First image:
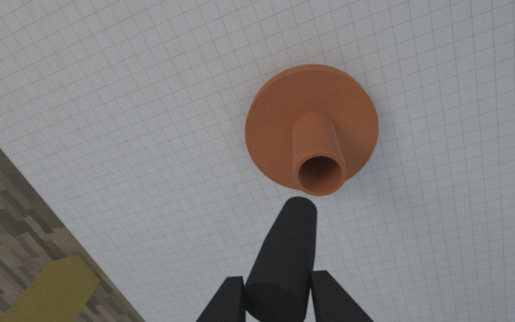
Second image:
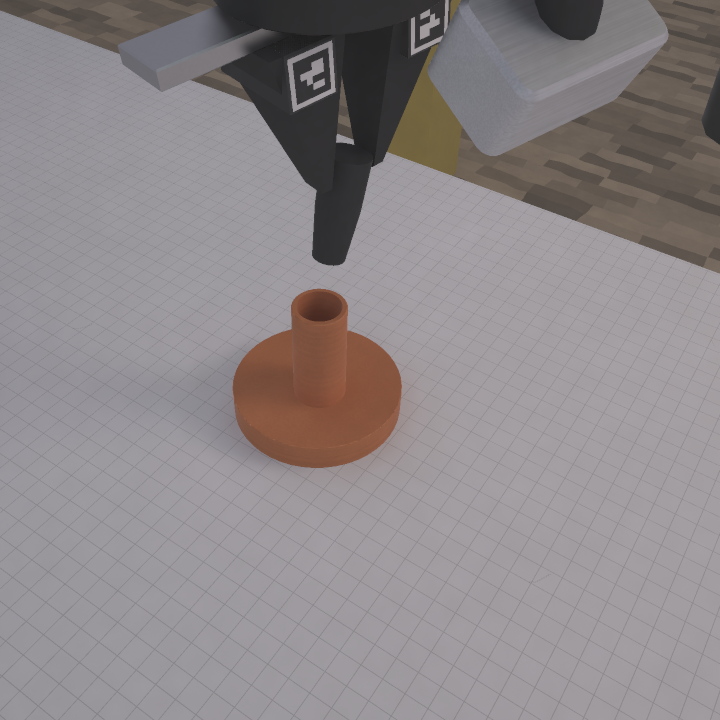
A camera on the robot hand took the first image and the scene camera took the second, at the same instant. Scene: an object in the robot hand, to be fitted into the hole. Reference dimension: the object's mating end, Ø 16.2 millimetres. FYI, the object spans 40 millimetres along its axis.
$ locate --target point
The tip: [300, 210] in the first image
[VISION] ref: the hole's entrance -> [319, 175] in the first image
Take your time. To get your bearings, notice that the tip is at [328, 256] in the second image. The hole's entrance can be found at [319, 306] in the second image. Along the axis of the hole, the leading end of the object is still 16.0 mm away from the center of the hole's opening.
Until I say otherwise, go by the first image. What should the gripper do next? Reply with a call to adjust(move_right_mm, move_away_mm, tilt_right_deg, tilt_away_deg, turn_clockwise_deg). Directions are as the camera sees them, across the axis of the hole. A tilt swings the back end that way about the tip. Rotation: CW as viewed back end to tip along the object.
adjust(8.4, -4.3, 12, 1, 0)
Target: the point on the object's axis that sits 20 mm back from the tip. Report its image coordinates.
[288, 250]
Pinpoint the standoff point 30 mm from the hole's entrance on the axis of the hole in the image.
[327, 225]
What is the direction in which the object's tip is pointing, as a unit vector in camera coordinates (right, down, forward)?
[0.29, -0.48, 0.83]
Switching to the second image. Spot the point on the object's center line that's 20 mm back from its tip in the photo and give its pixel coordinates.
[337, 207]
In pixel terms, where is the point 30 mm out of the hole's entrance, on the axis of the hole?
[319, 239]
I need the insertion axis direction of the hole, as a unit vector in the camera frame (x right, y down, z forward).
[-0.03, 0.71, 0.70]
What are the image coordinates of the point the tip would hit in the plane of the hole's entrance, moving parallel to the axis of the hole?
[328, 290]
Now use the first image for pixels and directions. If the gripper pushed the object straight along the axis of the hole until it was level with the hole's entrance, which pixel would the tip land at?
[299, 185]
